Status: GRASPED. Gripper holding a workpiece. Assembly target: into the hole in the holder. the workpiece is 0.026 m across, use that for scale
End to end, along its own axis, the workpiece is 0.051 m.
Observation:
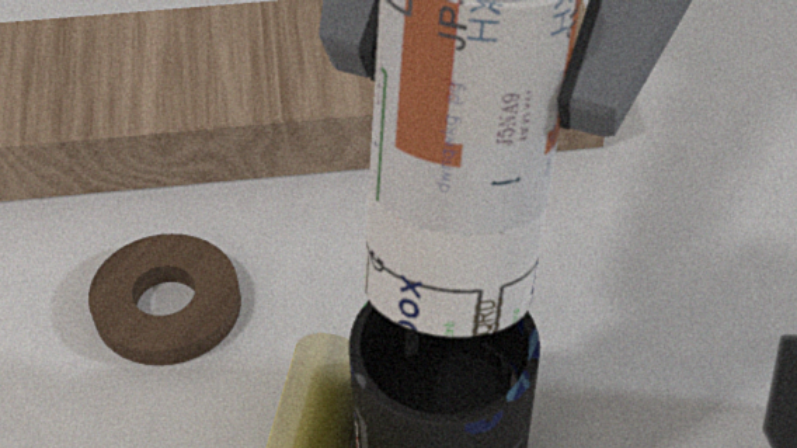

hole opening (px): (444, 343)
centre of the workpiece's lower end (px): (447, 287)
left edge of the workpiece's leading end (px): (363, 280)
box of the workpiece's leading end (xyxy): [363, 242, 531, 338]
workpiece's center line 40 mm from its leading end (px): (475, 39)
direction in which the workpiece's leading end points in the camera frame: [-0.08, 0.78, 0.62]
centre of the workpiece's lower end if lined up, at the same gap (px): (446, 287)
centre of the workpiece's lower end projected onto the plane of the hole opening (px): (446, 343)
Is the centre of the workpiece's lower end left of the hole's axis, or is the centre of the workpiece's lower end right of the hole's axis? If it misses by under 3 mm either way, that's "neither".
neither
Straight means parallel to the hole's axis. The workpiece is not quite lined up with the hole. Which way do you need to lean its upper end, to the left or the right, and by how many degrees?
To the left, 4°
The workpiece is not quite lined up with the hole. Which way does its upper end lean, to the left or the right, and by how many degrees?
To the right, 4°
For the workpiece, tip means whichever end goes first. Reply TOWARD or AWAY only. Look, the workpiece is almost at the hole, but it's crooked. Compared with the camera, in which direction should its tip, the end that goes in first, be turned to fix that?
AWAY
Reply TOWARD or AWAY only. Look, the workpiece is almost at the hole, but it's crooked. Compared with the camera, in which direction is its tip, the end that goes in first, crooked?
TOWARD
